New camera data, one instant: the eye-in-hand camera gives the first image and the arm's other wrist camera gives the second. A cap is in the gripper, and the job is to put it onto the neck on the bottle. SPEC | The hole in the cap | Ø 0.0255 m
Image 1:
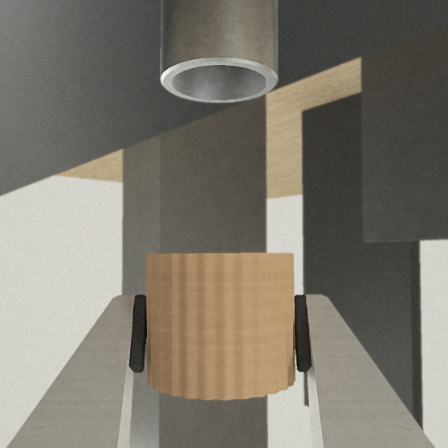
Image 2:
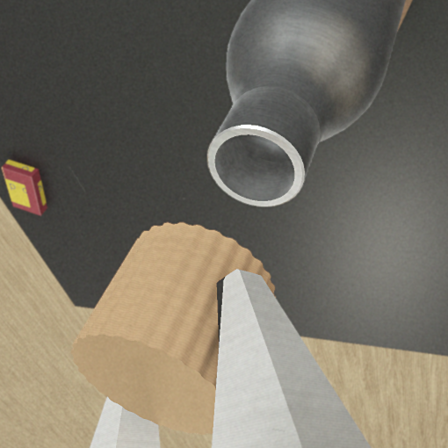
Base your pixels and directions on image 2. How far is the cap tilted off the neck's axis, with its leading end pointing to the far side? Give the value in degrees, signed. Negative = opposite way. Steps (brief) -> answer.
If it were straight, the cap would be seen about 55° from end-on
It's seen about 55° from end-on
Its rear end leans 55 - 55 = 0°
=> 0
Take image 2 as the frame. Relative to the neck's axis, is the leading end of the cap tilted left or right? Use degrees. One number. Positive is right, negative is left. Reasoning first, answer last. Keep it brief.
Leading end at (202, 277)
20 mm back along its center line: (162, 361)
If it were straight, that would be at (162, 361)
The difference has a component of 0.4 px left
At about 5.65 px/mm, that's 0.4 / 5.65 = 0.1 mm
Its rear end leans asin(0.1 / 20) = 0° that way
=> 0
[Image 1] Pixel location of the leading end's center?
(219, 253)
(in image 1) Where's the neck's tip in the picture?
(219, 84)
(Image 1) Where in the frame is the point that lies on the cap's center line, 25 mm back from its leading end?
(220, 375)
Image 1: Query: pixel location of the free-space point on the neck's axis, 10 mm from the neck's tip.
(219, 131)
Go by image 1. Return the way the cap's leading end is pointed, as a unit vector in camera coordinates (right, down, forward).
[-0.01, -1.00, 0.03]
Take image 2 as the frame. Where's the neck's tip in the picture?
(253, 169)
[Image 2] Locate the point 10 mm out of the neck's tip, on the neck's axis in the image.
(241, 196)
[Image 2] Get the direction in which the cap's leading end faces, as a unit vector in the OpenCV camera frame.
[0.38, -0.71, 0.60]
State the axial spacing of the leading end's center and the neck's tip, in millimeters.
35.5 mm
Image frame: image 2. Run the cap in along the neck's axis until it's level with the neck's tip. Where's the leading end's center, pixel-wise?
(253, 169)
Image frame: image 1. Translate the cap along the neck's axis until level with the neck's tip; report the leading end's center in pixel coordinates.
(219, 84)
